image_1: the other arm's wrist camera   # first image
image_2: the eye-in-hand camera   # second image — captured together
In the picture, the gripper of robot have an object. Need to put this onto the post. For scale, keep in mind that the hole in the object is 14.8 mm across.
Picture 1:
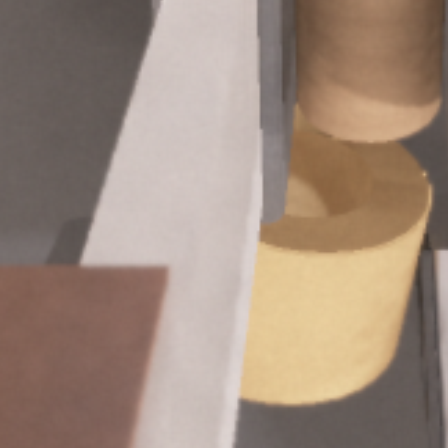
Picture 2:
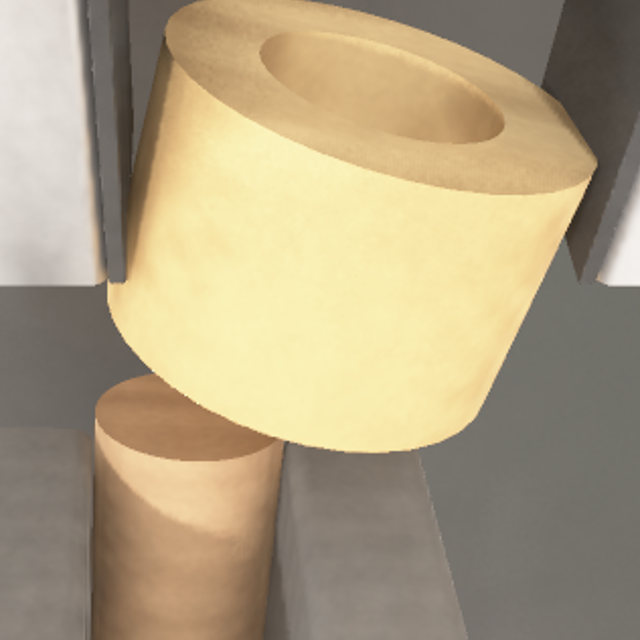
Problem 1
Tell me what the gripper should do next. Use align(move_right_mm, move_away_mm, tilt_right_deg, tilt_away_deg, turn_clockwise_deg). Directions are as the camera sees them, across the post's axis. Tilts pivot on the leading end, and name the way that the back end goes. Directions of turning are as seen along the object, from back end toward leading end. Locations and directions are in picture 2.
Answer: align(-6.8, 1.4, -11, 8, 0)
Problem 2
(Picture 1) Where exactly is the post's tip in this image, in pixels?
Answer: (368, 94)
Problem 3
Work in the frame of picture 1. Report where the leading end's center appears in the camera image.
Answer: (298, 171)
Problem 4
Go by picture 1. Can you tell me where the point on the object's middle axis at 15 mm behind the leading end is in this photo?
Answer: (273, 296)
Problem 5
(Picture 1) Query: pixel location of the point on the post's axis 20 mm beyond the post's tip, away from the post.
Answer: (367, 247)
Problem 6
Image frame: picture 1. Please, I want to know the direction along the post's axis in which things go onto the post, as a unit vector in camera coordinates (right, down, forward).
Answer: [0.01, -0.81, -0.58]
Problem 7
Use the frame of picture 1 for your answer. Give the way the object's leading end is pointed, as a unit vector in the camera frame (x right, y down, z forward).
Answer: [0.18, -0.88, -0.43]
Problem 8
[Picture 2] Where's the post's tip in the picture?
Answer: (190, 413)
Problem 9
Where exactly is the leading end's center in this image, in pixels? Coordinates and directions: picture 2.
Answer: (297, 328)
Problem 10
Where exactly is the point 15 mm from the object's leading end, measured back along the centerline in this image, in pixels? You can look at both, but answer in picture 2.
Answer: (370, 118)
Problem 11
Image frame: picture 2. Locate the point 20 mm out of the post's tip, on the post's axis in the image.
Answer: (207, 131)
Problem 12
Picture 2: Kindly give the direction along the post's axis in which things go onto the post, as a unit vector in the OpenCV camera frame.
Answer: [-0.05, 0.89, 0.46]
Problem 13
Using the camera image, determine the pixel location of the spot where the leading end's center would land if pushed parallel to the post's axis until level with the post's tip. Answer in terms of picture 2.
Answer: (286, 431)
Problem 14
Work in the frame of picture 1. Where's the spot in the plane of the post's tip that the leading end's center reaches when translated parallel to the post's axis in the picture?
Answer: (297, 109)
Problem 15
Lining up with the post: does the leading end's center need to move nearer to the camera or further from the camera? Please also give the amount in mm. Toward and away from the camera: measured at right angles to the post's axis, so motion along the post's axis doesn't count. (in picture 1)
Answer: further, 2.0 mm
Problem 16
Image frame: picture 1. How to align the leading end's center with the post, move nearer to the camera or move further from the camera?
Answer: further
